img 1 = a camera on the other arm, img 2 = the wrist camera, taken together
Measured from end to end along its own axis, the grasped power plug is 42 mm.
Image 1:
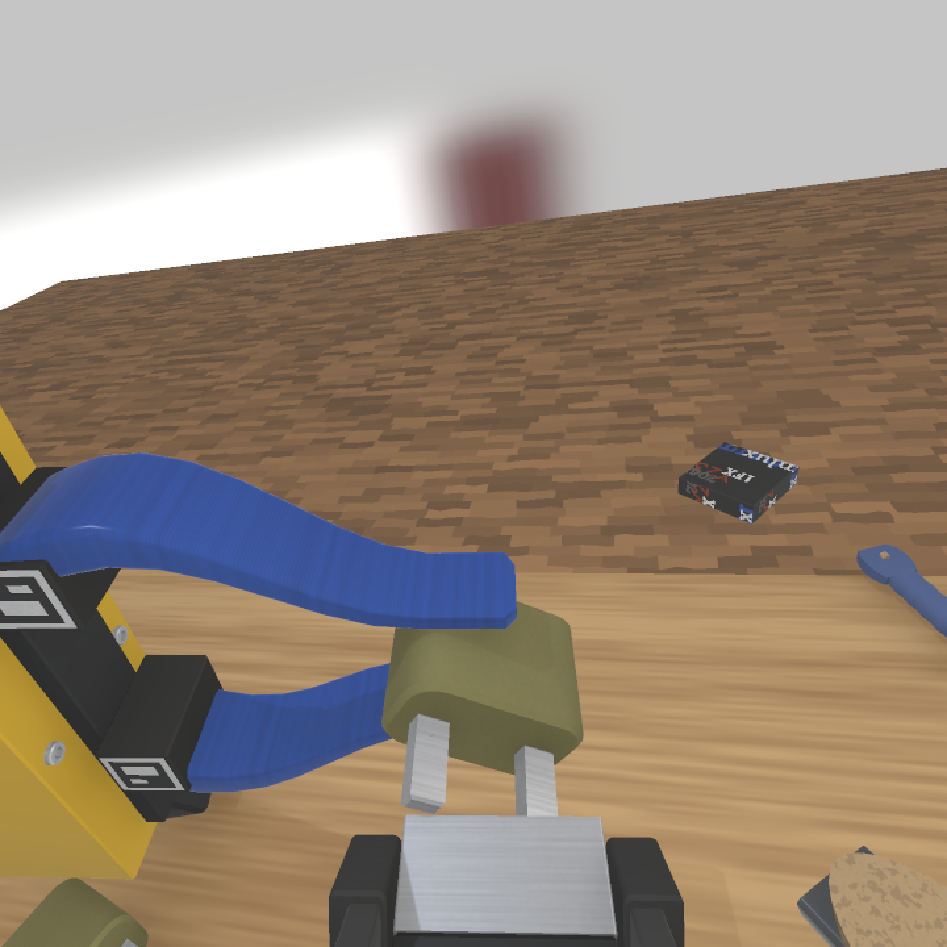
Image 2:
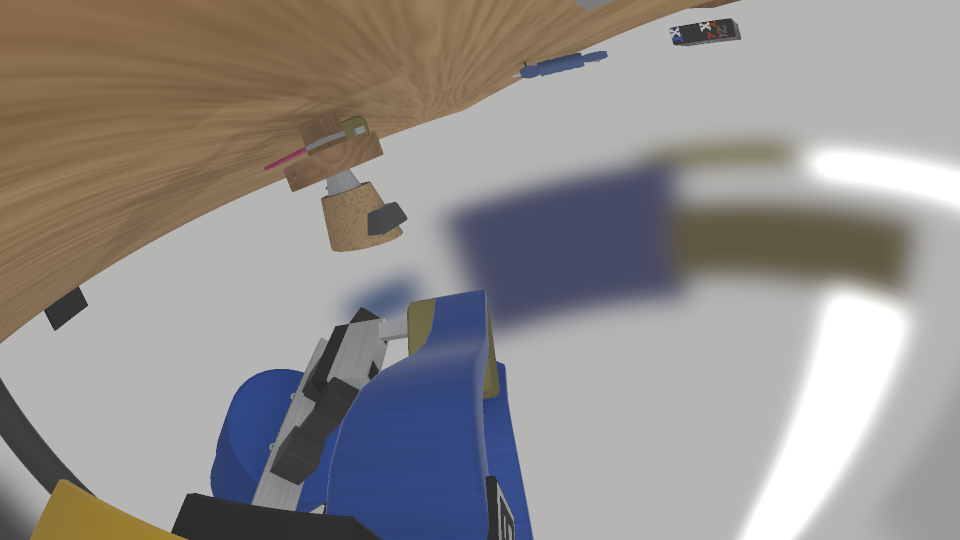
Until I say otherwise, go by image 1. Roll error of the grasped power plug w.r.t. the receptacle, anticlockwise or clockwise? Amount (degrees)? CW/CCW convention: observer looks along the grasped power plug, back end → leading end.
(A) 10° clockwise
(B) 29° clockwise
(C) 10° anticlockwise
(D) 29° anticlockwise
D
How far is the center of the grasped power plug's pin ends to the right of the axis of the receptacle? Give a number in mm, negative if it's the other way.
-3
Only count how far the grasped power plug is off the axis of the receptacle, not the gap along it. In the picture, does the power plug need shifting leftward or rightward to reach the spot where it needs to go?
It needs shifting rightward.
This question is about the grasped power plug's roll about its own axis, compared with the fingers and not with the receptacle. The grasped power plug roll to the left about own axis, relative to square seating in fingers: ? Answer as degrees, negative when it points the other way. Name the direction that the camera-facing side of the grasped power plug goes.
-29
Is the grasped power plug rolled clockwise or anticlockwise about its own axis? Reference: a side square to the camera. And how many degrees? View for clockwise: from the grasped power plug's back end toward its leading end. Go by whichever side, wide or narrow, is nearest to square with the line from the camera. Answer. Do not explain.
anticlockwise, 27°
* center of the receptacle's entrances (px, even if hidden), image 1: [502, 827]
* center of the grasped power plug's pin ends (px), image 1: [481, 822]
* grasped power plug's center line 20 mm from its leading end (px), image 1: [483, 713]
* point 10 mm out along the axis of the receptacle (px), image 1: [501, 769]
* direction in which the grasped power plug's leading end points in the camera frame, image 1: [-0.03, 0.62, -0.78]
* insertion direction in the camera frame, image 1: [-0.03, 0.61, -0.79]
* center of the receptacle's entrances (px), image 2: [379, 352]
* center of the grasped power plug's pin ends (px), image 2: [379, 359]
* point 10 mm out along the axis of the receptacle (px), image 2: [403, 348]
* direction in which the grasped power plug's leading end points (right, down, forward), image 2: [-0.98, 0.19, 0.11]
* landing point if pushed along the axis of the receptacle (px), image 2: [378, 359]
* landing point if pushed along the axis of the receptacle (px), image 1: [481, 825]
